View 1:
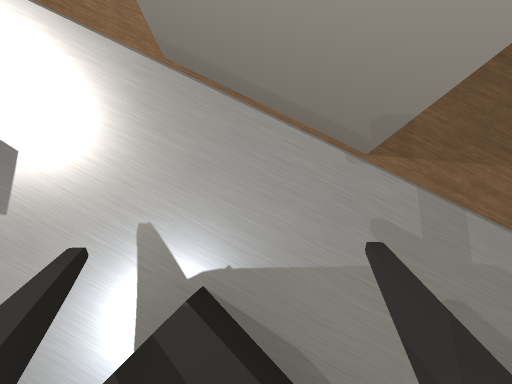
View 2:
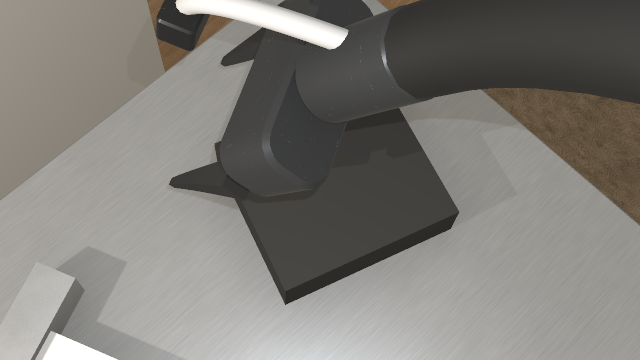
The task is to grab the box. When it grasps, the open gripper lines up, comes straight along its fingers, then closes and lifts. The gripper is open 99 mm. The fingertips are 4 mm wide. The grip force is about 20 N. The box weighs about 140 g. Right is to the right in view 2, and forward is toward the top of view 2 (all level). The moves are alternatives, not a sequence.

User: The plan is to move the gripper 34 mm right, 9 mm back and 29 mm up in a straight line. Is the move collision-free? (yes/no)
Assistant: yes

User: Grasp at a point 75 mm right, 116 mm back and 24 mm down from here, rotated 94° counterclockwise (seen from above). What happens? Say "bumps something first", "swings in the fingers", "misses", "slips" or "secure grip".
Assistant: slips

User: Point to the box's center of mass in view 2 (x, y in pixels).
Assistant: [334, 186]
